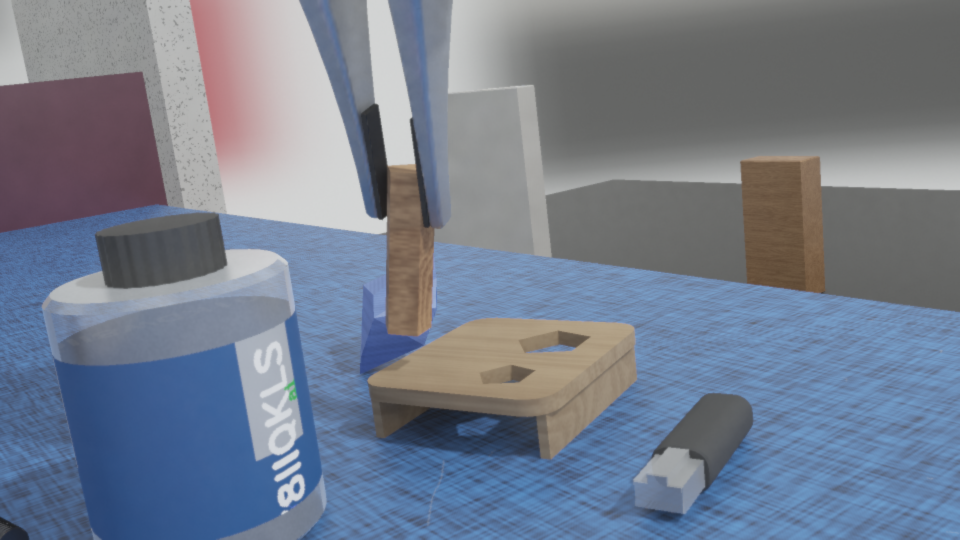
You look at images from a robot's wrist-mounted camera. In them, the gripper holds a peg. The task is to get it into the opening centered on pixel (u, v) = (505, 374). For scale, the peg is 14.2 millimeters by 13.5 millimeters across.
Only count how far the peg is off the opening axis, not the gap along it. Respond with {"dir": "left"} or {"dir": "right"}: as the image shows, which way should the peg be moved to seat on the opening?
{"dir": "right"}
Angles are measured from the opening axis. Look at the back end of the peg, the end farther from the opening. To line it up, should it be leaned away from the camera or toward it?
Away
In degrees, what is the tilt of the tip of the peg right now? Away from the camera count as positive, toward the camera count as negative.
+6°
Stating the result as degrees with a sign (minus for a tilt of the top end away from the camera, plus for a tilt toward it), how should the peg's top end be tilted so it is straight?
-6°
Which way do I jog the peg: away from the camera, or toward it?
toward
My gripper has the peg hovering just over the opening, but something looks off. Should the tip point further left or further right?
Further right.
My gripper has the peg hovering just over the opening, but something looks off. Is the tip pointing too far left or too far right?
Too far left.
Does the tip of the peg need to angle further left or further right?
Further right
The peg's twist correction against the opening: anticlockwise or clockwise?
The twist correction is clockwise.
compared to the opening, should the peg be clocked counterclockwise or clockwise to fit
clockwise
